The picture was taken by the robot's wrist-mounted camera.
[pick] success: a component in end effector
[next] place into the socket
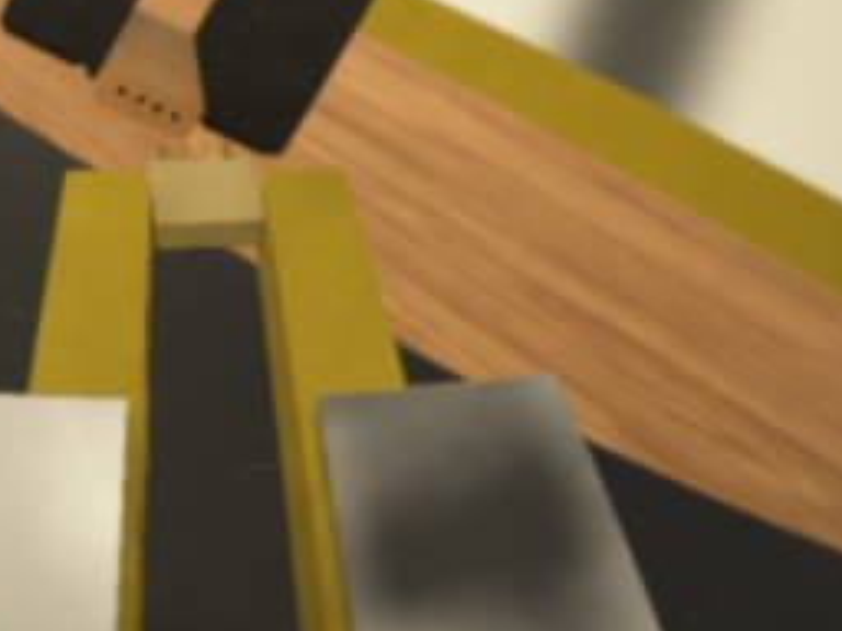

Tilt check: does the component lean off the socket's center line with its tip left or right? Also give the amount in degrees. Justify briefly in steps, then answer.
Tip at (193, 144)
10 mm back along its center line: (201, 186)
If it were straight, that would be at (198, 190)
The difference has a component of 2.7 px right
At about 9.04 px/mm, that's 2.7 / 9.04 = 0.3 mm
Its tail end leans asin(0.3 / 10) = 2° that way, so its tip points left
Final answer: 2° left
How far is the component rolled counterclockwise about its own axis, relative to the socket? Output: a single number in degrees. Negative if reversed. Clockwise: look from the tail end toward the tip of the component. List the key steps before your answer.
Across its tip, its midline runs from (159, 145) to (228, 143)
Matched to the socket, that would run from (163, 130) to (223, 158)
So it's rolled about 29° counterclockwise
Final answer: 29
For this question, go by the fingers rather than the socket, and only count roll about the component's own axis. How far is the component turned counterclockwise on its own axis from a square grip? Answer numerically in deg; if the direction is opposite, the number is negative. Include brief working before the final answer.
Across its tip, its midline runs from (159, 145) to (228, 143)
Square in the fingers, that would run from (159, 145) to (228, 143)
So it's rolled about 0°
Final answer: 0
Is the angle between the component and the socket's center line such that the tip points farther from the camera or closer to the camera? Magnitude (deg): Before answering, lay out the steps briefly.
Tip at (193, 144)
10 mm back along its center line: (201, 186)
If it were straight, that would be at (198, 190)
The difference has a component of 4.2 px closer to the camera
At about 7.42 px/mm, that's 4.2 / 7.42 = 0.6 mm
Its tail end leans asin(0.6 / 10) = 3° that way, so its tip points farther from the camera
Final answer: 3° farther
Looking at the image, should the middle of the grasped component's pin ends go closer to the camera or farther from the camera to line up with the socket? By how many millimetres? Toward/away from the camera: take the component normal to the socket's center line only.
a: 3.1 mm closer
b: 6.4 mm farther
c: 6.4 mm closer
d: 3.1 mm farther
a
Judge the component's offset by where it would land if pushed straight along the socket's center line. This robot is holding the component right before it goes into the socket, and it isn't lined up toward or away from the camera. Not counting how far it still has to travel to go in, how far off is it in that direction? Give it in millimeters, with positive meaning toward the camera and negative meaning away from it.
-3.1 mm
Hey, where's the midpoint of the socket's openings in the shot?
(148, 105)
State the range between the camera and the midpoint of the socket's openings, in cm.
10.3 cm
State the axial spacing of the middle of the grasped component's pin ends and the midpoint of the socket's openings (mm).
5.1
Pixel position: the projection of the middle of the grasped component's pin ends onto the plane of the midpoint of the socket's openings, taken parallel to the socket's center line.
(191, 124)
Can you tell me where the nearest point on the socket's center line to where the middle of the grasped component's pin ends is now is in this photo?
(149, 125)
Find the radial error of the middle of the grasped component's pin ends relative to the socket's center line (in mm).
6.1
